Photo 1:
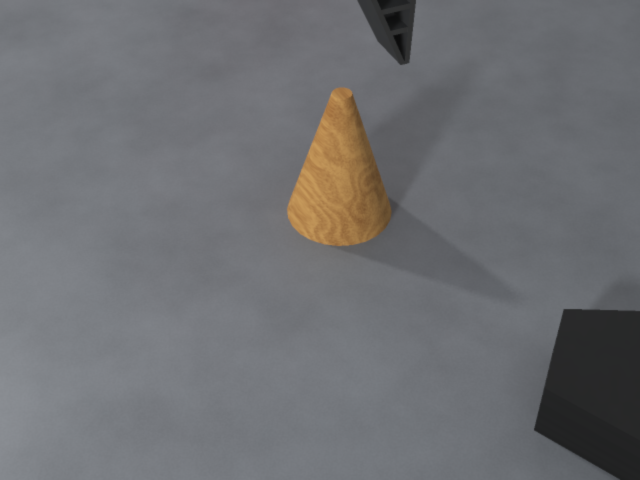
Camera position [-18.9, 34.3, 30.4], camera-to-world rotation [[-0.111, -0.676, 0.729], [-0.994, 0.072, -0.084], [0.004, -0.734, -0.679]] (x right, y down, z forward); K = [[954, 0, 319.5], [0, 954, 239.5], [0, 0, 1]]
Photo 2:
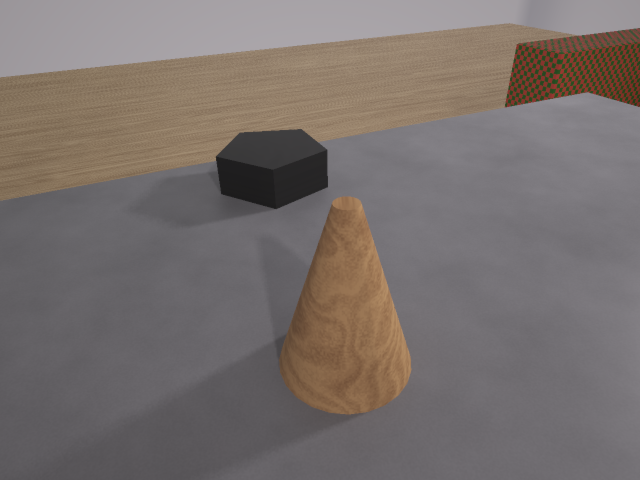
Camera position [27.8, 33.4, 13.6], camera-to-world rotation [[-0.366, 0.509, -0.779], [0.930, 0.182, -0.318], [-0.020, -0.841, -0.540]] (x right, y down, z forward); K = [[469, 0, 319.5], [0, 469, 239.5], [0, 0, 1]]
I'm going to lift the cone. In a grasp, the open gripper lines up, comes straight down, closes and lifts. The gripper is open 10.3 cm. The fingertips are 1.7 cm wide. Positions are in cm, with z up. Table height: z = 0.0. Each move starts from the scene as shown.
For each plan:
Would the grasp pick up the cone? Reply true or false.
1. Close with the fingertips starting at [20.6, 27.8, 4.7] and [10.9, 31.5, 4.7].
true
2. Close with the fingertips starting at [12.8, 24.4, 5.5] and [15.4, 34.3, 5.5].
false
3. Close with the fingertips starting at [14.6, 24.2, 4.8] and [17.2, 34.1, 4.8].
true
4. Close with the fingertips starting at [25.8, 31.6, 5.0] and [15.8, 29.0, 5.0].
false
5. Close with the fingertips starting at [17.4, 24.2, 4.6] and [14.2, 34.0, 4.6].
true
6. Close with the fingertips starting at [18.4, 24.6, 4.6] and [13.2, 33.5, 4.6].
true
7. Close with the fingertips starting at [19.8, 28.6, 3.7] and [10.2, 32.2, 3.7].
true
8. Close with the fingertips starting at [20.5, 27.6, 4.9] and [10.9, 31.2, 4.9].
true
